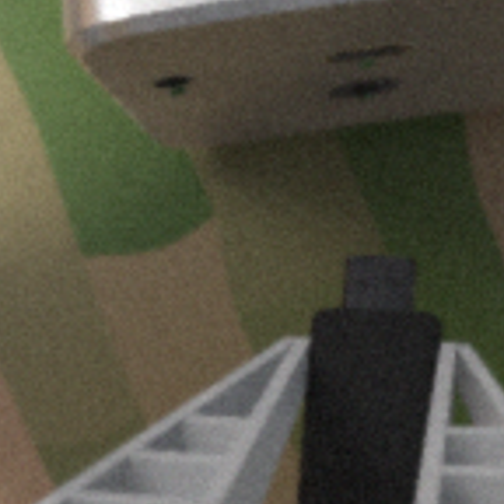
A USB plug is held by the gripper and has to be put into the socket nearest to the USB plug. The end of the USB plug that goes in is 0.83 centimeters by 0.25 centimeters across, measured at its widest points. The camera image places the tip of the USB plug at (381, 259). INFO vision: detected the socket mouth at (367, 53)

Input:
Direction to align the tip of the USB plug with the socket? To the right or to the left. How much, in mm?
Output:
1.8 mm right
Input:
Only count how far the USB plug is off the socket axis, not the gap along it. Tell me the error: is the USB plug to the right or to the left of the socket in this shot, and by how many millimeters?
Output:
To the left, 1.8 millimeters
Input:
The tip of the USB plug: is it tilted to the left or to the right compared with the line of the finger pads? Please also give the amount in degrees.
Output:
0.0 degrees
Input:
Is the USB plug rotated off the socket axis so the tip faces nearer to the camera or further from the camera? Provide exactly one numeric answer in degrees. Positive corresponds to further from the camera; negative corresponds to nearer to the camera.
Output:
20.0
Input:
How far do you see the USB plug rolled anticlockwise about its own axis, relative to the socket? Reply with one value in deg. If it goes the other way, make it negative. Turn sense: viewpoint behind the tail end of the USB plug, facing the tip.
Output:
5.2
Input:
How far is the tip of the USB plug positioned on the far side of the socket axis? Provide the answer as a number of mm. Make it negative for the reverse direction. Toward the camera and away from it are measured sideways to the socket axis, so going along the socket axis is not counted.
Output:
1.2
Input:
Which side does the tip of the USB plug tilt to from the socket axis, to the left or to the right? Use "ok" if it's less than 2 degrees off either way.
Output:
Right
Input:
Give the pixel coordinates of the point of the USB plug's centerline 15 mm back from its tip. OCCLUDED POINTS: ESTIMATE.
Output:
(372, 384)
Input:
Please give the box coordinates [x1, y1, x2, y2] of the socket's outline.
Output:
[329, 46, 404, 60]
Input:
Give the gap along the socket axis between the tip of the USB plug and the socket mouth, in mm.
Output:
24.0
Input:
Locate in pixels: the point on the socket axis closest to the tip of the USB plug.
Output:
(396, 256)
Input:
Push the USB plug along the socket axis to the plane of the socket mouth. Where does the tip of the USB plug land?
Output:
(351, 58)
